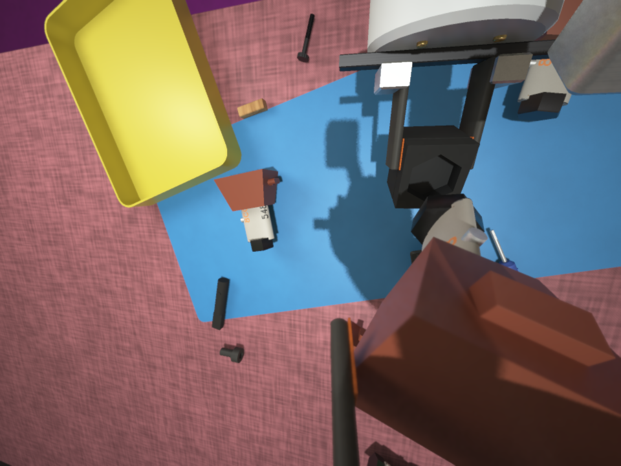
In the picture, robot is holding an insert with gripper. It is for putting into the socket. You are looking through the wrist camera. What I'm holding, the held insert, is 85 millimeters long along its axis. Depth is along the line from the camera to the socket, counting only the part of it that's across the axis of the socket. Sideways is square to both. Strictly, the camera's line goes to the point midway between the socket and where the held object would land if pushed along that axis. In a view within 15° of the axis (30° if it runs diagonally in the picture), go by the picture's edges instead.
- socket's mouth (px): [433, 180]
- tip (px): [445, 216]
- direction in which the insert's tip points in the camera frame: [0.41, -0.59, 0.69]
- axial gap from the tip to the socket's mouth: 32 mm
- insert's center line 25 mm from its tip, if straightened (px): [466, 251]
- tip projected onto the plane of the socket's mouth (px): [427, 185]
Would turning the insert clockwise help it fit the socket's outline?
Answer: No.
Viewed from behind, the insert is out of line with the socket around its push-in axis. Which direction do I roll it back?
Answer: Counterclockwise
